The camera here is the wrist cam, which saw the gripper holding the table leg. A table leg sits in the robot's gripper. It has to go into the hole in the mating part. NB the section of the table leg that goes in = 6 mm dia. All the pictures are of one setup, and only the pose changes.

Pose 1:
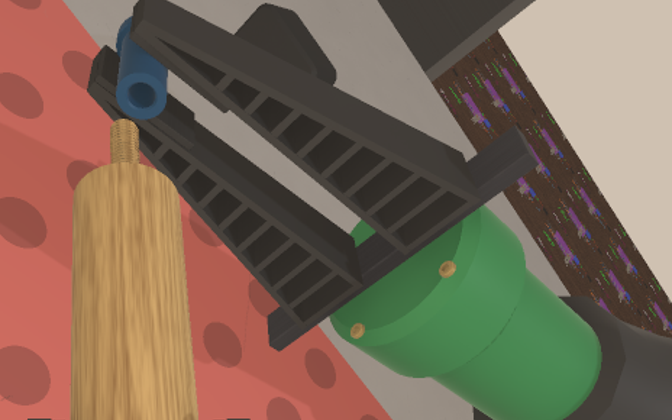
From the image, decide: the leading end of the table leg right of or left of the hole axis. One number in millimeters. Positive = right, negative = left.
-3.1

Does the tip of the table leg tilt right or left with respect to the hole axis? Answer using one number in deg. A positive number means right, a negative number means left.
-5

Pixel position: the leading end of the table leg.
[124, 129]

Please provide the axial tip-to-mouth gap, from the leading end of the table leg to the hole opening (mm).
20.6

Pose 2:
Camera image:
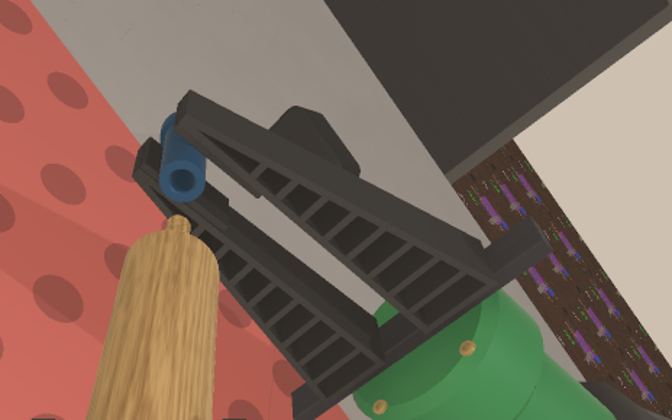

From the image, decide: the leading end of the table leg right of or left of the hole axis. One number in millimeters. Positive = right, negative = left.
0.2

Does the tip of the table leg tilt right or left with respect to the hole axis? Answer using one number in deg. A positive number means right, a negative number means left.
1

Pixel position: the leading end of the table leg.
[178, 225]

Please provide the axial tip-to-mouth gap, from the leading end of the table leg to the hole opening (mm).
18.7

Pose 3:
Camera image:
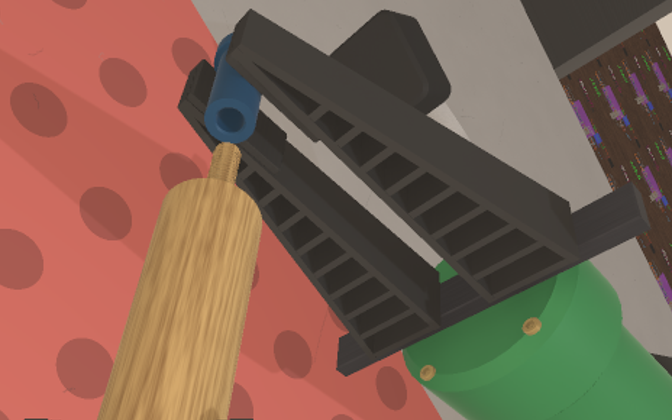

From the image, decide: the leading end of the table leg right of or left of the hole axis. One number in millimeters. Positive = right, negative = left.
1.2

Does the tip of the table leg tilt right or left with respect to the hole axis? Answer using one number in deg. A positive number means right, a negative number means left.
0

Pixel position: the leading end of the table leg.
[227, 153]

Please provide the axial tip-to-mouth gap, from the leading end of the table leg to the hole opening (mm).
11.9

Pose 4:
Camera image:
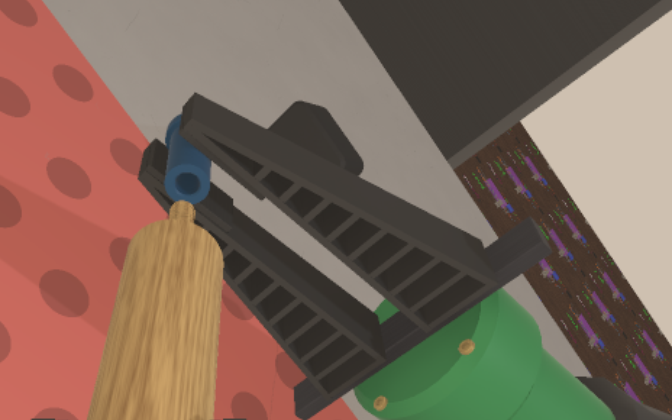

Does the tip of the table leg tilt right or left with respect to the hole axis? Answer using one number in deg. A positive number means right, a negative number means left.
1

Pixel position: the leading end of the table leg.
[182, 211]

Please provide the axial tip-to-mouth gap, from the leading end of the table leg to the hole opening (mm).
20.6

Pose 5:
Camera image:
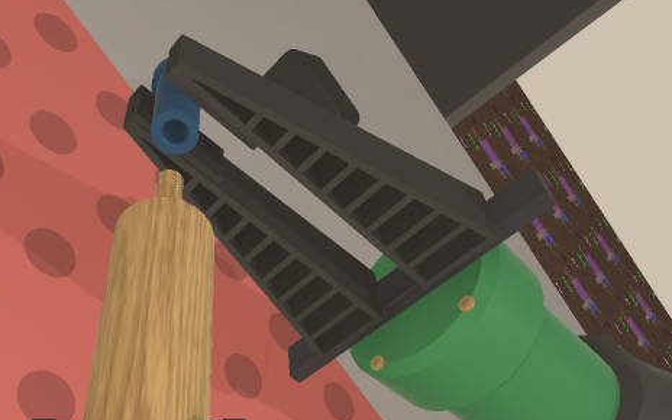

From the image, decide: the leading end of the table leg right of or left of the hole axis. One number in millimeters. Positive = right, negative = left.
0.0

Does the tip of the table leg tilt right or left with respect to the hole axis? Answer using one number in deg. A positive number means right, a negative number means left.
0

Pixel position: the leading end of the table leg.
[170, 180]

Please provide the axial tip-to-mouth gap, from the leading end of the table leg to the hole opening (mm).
20.8
